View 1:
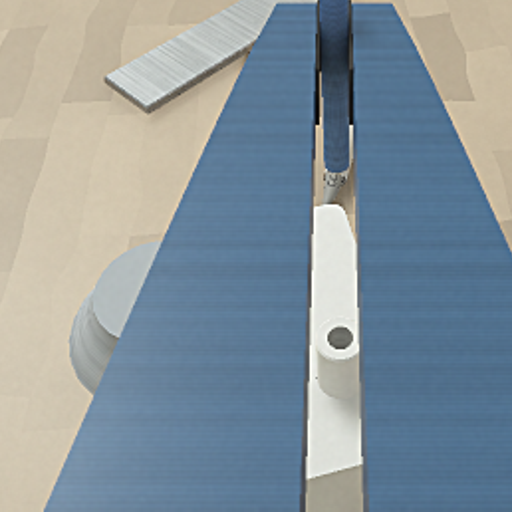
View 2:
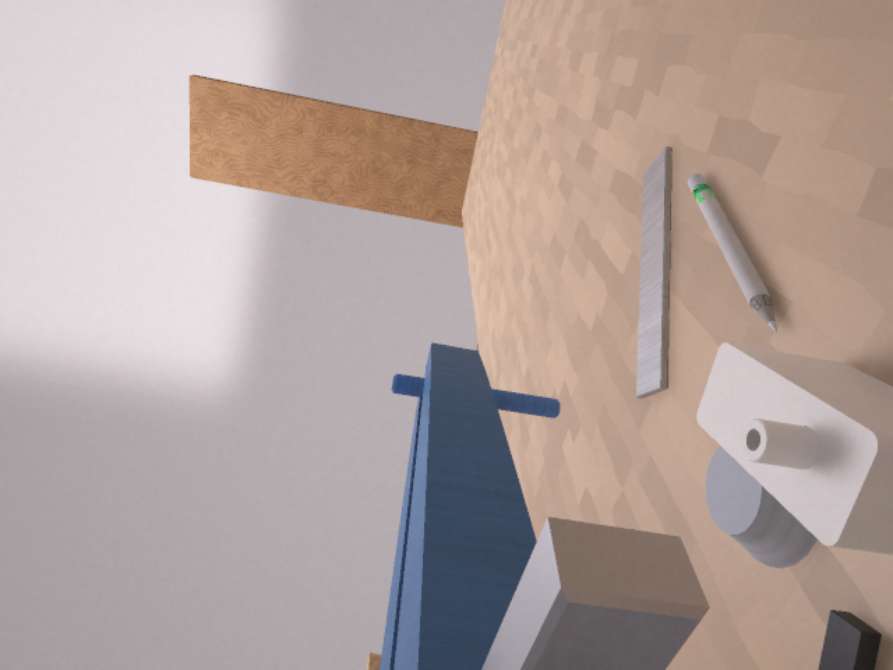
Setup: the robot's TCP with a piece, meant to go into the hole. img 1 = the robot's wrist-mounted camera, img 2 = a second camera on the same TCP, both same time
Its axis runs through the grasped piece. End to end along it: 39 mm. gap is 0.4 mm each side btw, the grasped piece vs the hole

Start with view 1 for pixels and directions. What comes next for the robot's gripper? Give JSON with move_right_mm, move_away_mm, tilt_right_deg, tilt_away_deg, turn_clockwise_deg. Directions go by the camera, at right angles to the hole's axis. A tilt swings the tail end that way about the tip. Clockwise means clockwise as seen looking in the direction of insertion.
{"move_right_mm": -0.1, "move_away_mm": -0.1, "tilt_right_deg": 0, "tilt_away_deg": 0, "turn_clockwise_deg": 0}
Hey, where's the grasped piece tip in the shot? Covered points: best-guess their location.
(336, 166)
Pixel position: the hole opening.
(340, 337)
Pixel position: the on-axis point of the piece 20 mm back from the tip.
(335, 78)
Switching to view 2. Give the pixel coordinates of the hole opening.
(753, 439)
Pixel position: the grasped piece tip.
(558, 409)
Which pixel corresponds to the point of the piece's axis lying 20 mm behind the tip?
(474, 395)
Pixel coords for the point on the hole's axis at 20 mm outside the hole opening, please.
(675, 427)
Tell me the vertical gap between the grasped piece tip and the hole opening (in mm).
49.0
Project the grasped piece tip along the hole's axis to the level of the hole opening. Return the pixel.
(753, 439)
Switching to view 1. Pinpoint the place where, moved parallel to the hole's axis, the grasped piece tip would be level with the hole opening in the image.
(340, 337)
